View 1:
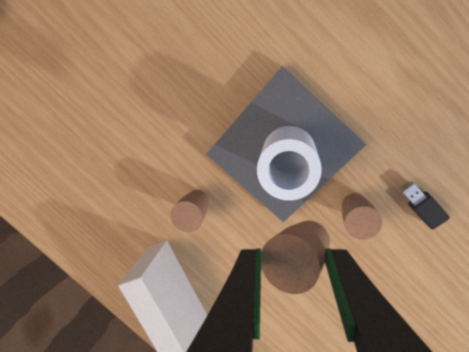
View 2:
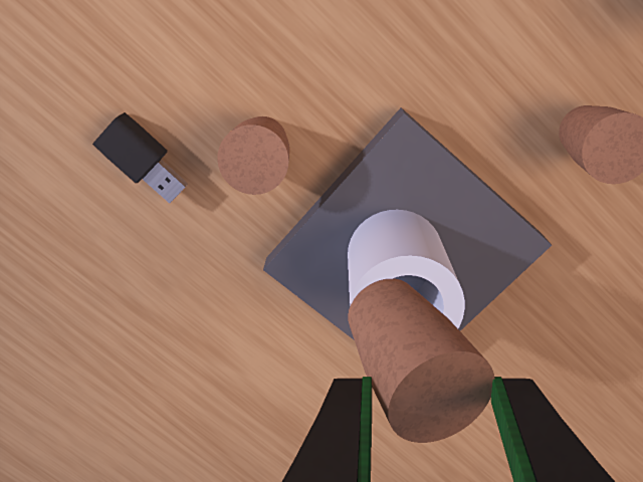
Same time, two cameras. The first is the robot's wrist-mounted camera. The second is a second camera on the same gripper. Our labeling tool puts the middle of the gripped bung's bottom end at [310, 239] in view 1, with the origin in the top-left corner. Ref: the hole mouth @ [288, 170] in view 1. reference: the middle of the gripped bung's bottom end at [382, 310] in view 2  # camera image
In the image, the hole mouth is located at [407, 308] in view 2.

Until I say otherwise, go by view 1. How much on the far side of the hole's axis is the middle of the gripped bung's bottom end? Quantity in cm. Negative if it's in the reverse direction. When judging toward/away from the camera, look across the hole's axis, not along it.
1.91
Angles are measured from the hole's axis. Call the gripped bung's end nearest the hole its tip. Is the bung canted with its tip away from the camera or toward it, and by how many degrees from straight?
Tip away from the camera, 10.5°
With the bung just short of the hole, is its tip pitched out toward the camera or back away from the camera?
Back away from the camera
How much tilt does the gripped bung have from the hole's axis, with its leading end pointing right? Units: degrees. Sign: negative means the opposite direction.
17.2
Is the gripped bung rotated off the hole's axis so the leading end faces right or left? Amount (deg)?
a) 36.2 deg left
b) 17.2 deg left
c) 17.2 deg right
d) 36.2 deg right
c
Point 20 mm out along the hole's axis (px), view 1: [288, 183]
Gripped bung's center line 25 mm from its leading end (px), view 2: [433, 386]
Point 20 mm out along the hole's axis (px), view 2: [415, 345]
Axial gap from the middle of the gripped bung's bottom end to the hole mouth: 3.63 cm
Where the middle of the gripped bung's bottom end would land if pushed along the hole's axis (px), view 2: [373, 247]
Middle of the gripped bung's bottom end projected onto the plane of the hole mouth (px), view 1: [306, 205]
